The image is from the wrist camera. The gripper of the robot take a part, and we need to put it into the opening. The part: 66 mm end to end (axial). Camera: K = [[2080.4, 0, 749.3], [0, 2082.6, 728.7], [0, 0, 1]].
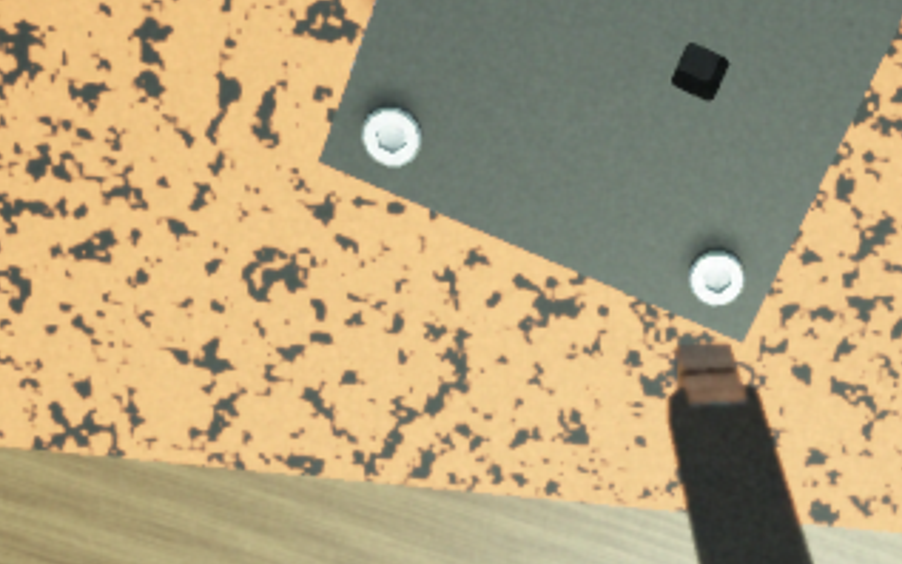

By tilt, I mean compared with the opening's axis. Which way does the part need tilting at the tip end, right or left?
Right
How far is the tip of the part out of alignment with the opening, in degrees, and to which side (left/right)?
4 degrees, left
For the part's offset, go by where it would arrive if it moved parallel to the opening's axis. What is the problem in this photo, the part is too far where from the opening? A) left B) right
A
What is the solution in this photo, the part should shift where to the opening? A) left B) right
B
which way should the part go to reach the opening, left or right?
right
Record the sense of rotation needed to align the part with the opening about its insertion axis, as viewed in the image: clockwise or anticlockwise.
clockwise
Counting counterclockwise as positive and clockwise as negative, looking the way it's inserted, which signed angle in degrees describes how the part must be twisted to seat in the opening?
-25°
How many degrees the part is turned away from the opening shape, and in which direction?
25° counterclockwise
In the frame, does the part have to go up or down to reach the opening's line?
It has to go up in the frame.
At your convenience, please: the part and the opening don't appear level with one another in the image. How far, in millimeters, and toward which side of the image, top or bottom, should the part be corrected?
Toward the top, 4 mm
